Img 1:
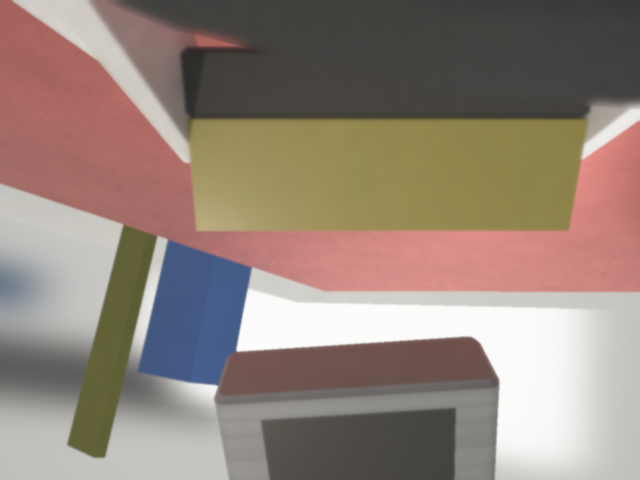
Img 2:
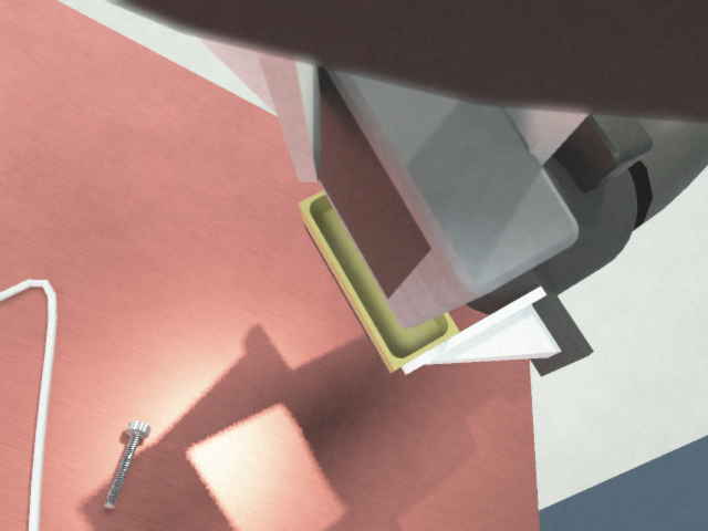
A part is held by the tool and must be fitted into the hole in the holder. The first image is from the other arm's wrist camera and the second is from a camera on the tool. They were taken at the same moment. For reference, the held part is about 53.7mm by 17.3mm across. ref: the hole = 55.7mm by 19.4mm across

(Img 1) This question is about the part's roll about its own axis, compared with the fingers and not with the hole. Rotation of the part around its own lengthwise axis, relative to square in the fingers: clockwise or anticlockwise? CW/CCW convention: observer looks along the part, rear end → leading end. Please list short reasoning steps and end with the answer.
Across its leading end, its midline runs from [225, 372] to [484, 355]
Square in the fingers, that would run from [230, 413] to [452, 324]
So it's rolled about 29° anticlockwise
Answer: Anticlockwise
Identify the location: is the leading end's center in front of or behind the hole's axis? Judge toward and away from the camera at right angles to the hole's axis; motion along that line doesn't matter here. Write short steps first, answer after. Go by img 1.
Img 1: leading end at [353, 363], hole at [376, 209]
Img 2: leading end at [379, 221], hole at [377, 265]
Let g be the gap along the axis, d the offset away from img 1's camera, and s the offset to the right in img 1
s ≈ -3.4 mm
In img 1 it looks 30.6 mm out along the axis: 0.96 g - 0.29 d - 0.01 s = 30.6
In img 2 it looks -1.4 mm across the axis (right is positive): -0.7 d + 0.71 s = -1.4
Solving: g = 31.4 mm, d = -1.4 mm
Answer: In front
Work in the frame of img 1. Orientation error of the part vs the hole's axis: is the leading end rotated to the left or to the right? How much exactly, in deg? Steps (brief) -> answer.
Leading end at [353, 363]
20 mm back along its center line: [359, 443]
If it were straight, that would be at [352, 444]
The difference has a component of 7.0 px to the right
At about 4.73 px/mm, that's 7.0 / 4.73 = 1.5 mm
Its rear end leans asin(1.5 / 20) = 4° that way, so its leading end points to the left
Answer: 4 deg left
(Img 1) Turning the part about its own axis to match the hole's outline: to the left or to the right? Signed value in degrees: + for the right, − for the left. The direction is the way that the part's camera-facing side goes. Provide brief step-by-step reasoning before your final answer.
Across its leading end, its midline runs from [225, 372] to [484, 355]
Matched to the hole, that would run from [225, 372] to [484, 355]
So it's rolled about 0°
Answer: 0
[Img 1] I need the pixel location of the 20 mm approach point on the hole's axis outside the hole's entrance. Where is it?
[372, 309]
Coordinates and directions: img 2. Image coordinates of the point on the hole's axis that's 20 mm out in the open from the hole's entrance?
[380, 248]
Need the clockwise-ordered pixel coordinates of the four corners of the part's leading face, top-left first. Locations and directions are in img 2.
[304, 149], [355, 123], [457, 296], [405, 326]
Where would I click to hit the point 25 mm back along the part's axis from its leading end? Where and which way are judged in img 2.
[390, 191]
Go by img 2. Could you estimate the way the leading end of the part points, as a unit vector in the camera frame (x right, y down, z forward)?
[-0.05, 0.17, 0.98]
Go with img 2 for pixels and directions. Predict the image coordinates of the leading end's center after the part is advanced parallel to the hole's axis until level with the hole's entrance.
[374, 254]
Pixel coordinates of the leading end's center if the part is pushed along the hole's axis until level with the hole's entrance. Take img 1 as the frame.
[357, 211]
